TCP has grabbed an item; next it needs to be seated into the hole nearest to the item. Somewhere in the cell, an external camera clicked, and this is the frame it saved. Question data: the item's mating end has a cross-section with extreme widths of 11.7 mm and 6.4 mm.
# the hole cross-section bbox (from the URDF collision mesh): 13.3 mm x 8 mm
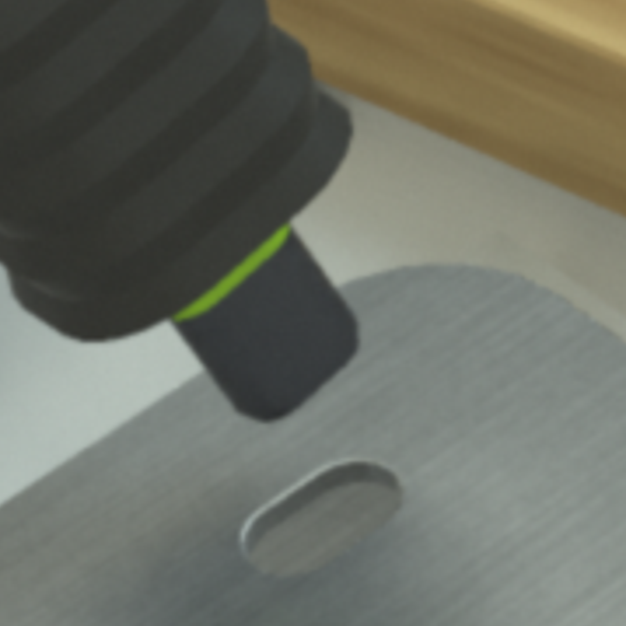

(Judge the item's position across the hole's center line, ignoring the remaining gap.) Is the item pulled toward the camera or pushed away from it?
pushed
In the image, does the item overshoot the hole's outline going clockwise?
Yes.
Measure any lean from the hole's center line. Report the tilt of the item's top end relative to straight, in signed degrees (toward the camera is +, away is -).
-10°
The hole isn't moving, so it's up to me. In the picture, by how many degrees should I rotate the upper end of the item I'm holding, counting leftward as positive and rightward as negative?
-19°
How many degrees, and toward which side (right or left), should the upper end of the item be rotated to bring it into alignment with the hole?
19° to the right
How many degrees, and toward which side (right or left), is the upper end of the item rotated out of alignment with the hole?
19° to the left
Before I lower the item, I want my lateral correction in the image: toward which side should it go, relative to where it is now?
The left.
